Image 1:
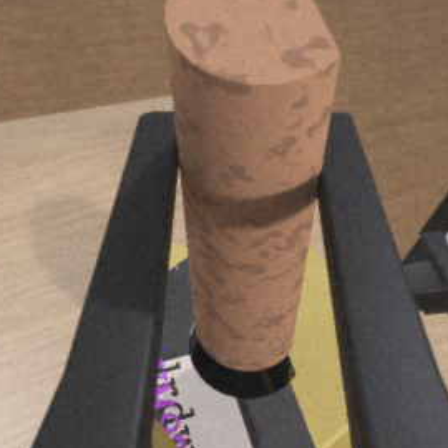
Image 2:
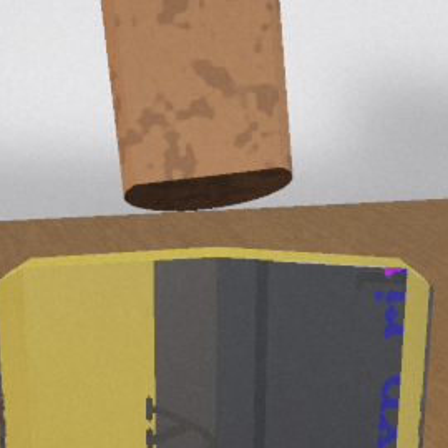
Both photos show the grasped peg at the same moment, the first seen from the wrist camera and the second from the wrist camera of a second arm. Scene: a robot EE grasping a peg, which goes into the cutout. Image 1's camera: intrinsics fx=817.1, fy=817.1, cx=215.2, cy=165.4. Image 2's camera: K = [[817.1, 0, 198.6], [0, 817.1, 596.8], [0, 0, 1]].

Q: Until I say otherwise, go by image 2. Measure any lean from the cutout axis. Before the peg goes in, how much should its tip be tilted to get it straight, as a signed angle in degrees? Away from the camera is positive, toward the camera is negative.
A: +2°
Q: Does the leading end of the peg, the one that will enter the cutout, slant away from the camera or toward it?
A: toward
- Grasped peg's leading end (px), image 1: (247, 319)
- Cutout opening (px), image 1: (246, 343)
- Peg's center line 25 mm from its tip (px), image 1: (250, 253)
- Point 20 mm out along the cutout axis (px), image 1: (248, 286)
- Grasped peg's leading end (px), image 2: (208, 189)
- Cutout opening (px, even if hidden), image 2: (209, 280)
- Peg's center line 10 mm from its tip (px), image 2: (198, 89)
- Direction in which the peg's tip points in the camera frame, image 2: [0.11, 0.97, 0.22]
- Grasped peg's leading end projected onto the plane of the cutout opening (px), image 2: (207, 280)
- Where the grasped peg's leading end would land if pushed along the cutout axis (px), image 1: (246, 344)
